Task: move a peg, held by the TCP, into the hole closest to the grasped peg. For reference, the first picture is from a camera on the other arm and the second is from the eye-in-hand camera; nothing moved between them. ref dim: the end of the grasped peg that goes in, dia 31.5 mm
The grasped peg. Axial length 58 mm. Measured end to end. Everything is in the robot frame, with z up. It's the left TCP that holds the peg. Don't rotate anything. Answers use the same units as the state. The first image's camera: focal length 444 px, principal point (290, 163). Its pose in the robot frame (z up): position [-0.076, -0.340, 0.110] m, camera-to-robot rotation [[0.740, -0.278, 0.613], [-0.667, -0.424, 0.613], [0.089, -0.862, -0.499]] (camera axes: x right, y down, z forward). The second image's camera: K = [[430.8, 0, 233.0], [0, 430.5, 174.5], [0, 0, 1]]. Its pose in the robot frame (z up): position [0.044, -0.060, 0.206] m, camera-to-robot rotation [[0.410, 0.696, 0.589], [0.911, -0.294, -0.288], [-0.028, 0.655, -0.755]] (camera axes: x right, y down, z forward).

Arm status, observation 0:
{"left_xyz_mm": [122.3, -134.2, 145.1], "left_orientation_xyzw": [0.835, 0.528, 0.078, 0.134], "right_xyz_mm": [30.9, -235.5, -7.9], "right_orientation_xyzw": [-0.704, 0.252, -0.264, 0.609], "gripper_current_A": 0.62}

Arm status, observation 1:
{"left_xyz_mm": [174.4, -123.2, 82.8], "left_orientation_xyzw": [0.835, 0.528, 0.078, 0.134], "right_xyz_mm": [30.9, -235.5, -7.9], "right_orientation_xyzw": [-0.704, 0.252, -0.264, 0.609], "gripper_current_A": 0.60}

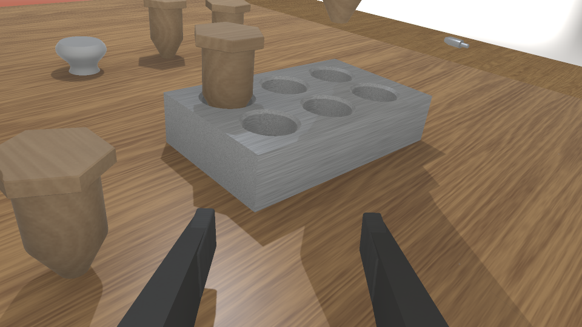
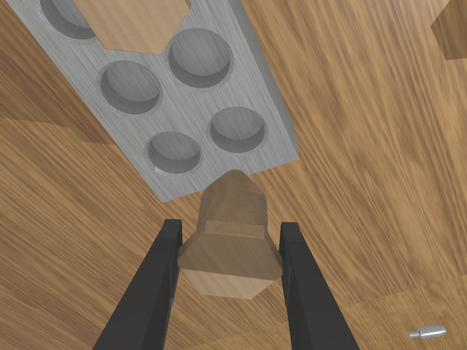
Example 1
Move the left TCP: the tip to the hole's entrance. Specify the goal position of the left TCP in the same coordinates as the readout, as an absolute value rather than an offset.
[174.4, -123.1, 43.2]
